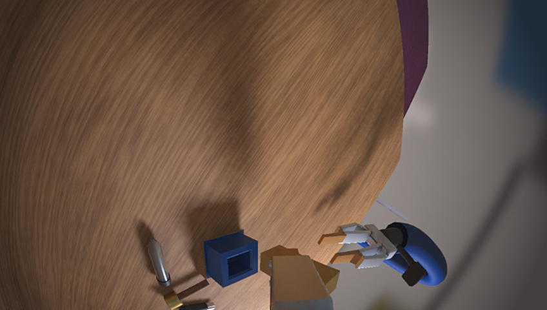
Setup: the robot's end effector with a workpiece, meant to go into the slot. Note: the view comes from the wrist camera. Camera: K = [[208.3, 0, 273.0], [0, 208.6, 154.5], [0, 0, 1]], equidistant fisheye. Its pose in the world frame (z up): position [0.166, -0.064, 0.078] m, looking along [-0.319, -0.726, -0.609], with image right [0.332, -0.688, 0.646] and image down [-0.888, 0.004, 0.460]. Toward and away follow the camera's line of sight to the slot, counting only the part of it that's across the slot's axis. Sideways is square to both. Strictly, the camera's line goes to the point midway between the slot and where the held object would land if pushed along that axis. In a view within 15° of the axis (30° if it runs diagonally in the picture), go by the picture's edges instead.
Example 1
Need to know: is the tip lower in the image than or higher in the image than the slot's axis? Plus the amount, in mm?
Higher, 18.9 mm
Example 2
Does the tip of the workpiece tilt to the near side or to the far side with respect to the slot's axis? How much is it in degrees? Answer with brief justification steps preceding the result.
Tip at (269, 257)
50 mm back along its center line: (314, 279)
If it were straight, that would be at (315, 277)
The difference has a component of 1.0 px to the far side
At about 0.5 px/mm, that's 1.0 / 0.5 = 2.0 mm
Its back end leans asin(2.0 / 50) = 2° that way, so its tip points to the near side
Answer: Near side, 2°
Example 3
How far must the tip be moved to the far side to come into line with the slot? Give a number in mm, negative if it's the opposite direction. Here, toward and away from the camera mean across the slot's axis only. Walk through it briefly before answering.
Tip at (269, 257), slot at (240, 264)
Gap along the axis ≈ 10.2 mm
Pushed straight in, it lands at (261, 253)
Its miss has a component of 12.4 px to the far side
Scale that way ≈ 0.72 px/mm
Offset = 12.4 / 0.72 = 17.2 mm
Answer: -17.2
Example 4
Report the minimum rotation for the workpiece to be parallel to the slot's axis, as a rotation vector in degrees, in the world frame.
[0, 3, 0]
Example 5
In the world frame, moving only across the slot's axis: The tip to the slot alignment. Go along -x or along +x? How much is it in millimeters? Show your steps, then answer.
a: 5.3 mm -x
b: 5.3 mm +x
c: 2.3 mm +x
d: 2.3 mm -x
Move toward the bottom of the picture ≈ 18.9 mm, along [-0.67, 0.66, 0.32]
Move to the far side ≈ -17.2 mm, along [-0.60, -0.75, 0.29]
x: 18.9 × -0.67 + -17.2 × -0.6 = -2.3 mm
Answer: d
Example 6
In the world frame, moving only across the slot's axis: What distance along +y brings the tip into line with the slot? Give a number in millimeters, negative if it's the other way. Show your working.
Move toward the bottom of the picture ≈ 18.9 mm, along [-0.67, 0.66, 0.32]
Move to the far side ≈ -17.2 mm, along [-0.60, -0.75, 0.29]
y: 18.9 × 0.66 + -17.2 × -0.75 = 25.4 mm
Answer: 25.4
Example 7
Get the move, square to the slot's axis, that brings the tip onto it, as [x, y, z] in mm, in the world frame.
[-2.5, 25.4, 1.2]
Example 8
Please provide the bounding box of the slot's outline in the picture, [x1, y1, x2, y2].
[228, 251, 251, 277]
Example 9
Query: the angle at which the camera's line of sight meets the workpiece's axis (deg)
55°
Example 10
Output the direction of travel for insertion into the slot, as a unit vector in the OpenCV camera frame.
[-0.73, -0.03, 0.69]
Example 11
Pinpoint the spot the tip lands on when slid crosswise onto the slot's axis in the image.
(248, 269)
